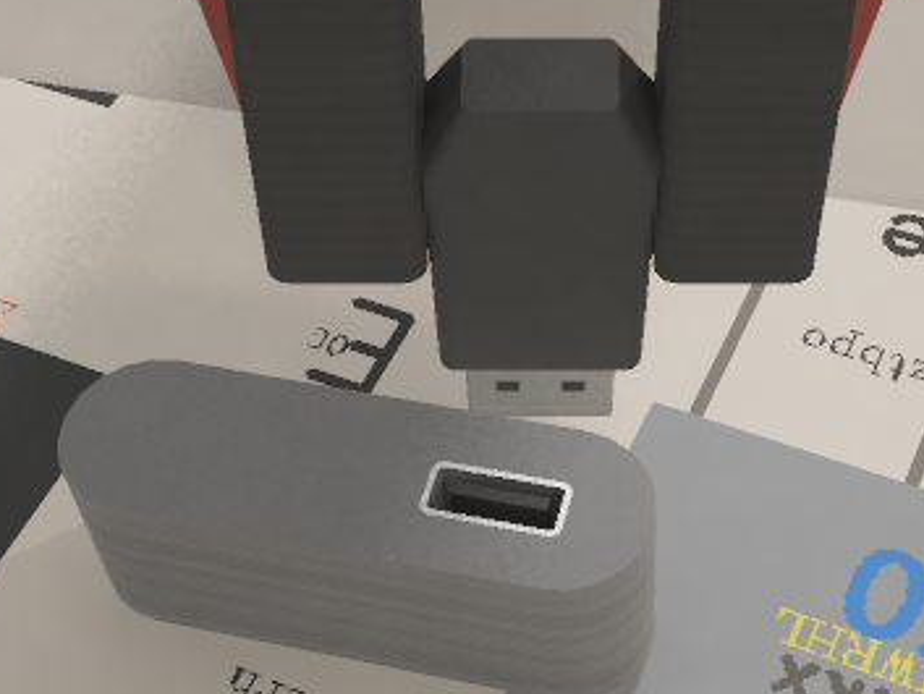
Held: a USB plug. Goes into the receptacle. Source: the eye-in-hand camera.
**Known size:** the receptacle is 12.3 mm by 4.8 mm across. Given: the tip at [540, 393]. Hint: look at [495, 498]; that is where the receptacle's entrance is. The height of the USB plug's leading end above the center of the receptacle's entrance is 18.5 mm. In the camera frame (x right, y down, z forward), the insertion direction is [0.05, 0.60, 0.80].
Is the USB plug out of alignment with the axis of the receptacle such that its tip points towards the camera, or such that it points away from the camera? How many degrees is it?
10.1° away

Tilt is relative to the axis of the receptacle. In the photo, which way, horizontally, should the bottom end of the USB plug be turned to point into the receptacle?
Right

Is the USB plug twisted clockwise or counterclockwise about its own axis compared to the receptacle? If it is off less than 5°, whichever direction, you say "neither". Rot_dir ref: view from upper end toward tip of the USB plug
Counterclockwise

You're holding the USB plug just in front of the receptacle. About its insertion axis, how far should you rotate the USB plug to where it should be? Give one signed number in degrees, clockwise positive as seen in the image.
+13.8°

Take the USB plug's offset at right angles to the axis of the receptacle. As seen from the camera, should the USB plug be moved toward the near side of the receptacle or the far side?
far

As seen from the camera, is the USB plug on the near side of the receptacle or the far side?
near
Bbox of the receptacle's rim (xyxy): [425, 466, 566, 531]
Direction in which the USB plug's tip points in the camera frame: [0.00, 0.46, 0.89]
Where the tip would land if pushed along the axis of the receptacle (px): [550, 514]
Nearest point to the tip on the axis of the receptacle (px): [480, 377]
